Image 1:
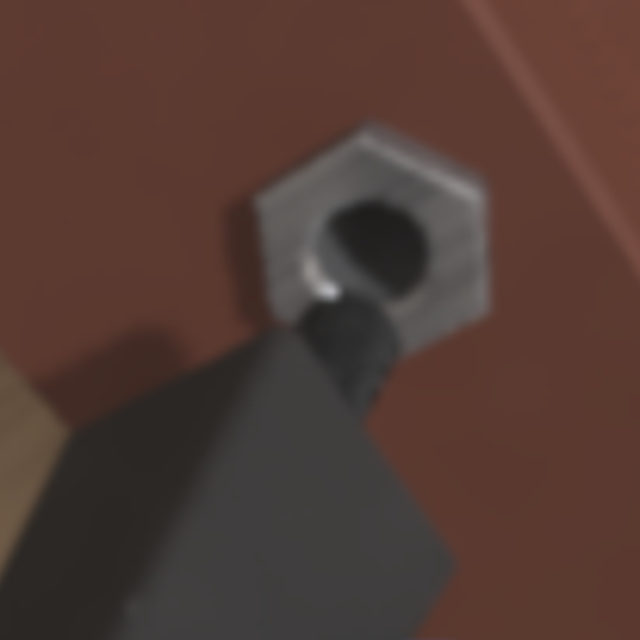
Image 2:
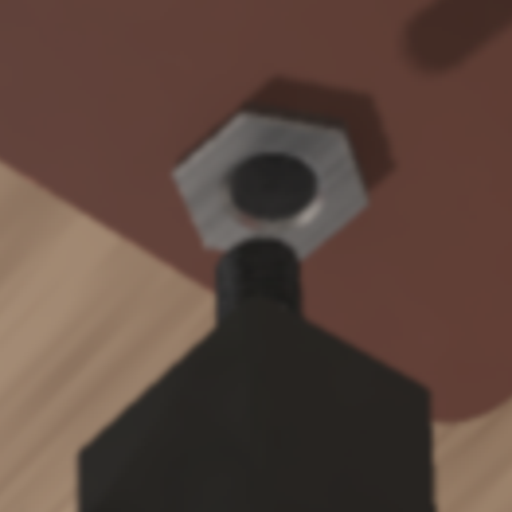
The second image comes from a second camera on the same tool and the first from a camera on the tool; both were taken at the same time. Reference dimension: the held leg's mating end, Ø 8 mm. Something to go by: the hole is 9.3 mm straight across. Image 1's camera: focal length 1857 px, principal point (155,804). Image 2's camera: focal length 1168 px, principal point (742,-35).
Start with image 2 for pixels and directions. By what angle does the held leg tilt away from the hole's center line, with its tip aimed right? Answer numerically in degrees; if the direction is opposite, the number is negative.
-7
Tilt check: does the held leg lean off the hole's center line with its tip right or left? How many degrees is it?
7° left
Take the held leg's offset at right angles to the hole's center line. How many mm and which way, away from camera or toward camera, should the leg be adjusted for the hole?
0.9 mm toward the camera.
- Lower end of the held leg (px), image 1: (350,334)
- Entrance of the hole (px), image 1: (370,260)
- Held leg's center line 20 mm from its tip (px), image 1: (262,493)
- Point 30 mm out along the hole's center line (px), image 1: (292,498)
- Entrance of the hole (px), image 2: (273,191)
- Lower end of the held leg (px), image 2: (258,266)
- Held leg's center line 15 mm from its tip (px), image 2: (261,373)
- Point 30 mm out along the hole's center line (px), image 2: (240,399)
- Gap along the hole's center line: 11.4 mm
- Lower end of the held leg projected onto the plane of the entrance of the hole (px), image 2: (269,198)
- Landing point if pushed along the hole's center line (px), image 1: (377,252)
